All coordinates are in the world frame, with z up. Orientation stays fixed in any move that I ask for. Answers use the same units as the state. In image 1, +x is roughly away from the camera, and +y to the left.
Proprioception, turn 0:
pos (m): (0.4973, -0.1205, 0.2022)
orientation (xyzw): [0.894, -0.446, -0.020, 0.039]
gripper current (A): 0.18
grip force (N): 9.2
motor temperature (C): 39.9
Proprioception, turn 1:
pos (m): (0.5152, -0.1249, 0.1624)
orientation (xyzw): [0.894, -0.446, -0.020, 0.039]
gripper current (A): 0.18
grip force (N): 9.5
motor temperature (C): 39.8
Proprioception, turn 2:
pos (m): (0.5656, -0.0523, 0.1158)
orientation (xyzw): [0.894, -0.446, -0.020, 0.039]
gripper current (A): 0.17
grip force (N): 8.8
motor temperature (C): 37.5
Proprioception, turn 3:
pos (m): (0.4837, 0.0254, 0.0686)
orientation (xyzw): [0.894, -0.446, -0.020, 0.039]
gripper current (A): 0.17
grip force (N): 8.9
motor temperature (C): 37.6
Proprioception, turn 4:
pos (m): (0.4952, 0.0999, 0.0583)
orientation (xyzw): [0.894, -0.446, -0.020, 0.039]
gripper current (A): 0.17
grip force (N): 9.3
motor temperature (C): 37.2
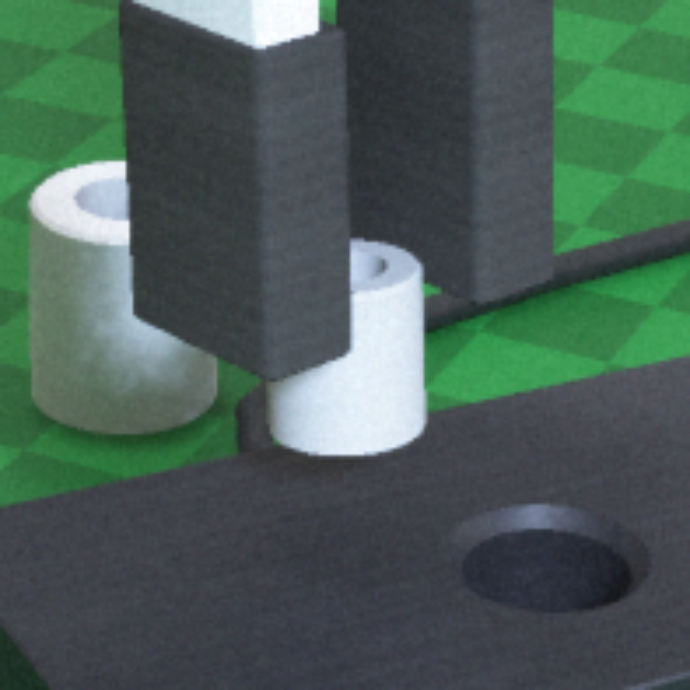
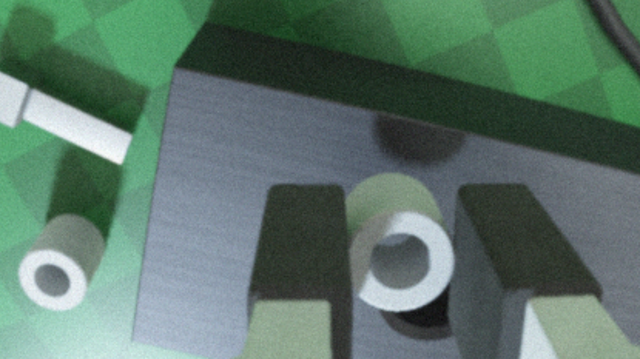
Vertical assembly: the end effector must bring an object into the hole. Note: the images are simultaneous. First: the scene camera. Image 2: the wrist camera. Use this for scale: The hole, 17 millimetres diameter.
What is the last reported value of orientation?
[0.894, -0.446, -0.020, 0.039]
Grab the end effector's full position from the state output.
(0.4952, 0.0999, 0.0583)
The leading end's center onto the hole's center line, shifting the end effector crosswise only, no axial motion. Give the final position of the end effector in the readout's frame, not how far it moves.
(0.4849, 0.0803, 0.0583)
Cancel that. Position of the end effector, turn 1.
(0.5152, -0.1249, 0.1624)
